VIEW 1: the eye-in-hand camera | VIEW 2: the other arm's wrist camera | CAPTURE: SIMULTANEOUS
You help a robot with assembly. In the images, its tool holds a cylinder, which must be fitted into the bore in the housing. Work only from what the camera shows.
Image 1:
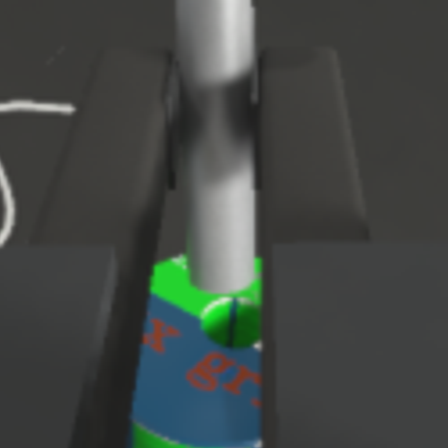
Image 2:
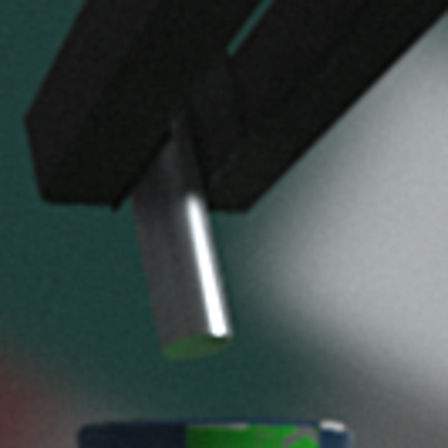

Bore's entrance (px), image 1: (235, 322)
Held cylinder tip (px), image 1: (221, 274)
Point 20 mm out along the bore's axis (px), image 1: (247, 210)
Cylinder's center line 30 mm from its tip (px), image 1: (214, 46)
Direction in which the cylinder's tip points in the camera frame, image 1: [0.00, 0.90, 0.43]
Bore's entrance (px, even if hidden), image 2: (214, 429)
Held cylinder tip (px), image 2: (197, 346)
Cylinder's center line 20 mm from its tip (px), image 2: (162, 176)
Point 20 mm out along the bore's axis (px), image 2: (213, 251)
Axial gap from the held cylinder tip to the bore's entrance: 9.2 mm
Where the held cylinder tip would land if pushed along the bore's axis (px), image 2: (198, 428)
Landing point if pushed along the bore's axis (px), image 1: (216, 324)
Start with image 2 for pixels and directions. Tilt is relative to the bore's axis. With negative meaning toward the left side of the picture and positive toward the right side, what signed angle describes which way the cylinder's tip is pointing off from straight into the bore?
+11°
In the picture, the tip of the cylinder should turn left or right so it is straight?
left
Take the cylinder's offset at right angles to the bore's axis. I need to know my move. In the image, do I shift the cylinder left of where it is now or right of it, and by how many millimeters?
Right of it, 1.9 mm
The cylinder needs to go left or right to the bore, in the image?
Right
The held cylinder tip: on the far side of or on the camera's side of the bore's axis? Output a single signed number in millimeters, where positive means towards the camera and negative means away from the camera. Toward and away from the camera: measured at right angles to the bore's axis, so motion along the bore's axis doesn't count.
1.5
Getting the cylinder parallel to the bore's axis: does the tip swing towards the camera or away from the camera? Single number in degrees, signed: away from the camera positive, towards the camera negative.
10
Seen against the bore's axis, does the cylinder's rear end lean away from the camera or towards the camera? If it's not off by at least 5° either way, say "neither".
Away
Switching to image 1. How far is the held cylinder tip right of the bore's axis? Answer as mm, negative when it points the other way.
-2.4
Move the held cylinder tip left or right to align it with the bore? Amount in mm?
Right, 2.4 mm
